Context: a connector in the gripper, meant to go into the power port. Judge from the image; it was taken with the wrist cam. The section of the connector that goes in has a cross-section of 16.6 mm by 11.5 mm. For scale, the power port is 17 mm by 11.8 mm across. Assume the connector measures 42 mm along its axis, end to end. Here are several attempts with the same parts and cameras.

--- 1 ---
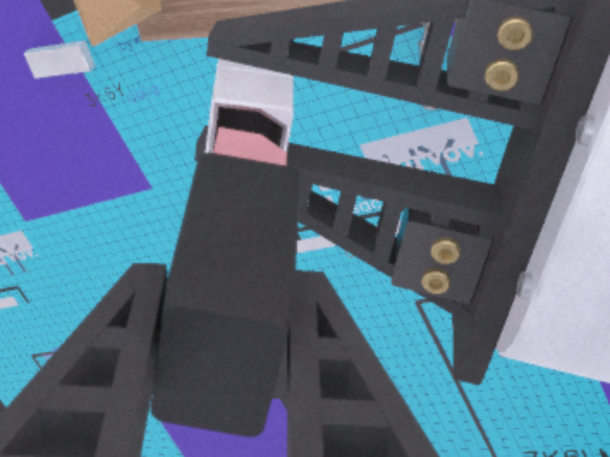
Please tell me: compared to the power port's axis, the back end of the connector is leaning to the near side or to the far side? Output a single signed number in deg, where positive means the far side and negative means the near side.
0
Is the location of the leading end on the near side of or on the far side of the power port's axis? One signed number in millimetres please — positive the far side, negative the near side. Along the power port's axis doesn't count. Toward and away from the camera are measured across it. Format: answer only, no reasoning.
-3
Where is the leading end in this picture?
(246, 174)
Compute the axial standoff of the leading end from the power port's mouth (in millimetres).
12

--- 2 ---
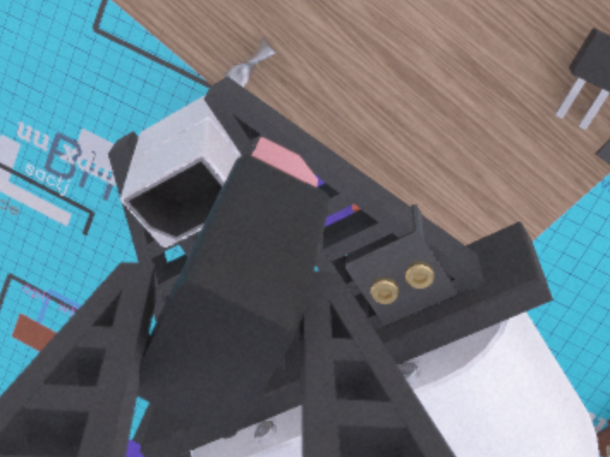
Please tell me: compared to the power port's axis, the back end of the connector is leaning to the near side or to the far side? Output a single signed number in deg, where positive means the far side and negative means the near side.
-5
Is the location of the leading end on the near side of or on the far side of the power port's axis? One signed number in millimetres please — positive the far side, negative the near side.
-14
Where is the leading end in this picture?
(272, 190)
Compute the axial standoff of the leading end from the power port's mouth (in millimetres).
12

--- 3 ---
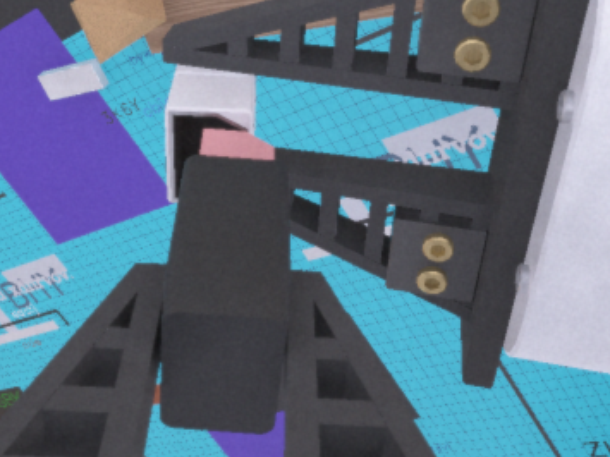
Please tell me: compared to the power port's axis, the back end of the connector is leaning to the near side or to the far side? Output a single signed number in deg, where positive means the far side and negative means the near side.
0
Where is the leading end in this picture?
(236, 172)
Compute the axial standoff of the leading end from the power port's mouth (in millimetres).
4

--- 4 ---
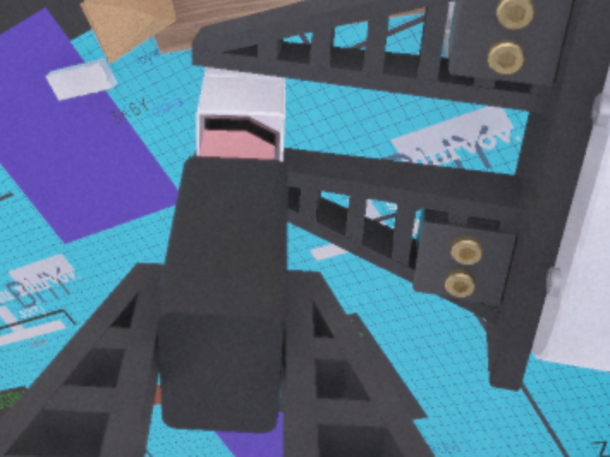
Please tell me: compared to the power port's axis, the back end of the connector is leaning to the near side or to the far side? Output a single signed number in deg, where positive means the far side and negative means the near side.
0
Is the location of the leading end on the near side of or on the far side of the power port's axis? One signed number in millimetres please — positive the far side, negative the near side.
0
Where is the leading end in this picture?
(238, 173)
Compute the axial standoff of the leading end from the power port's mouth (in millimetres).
3
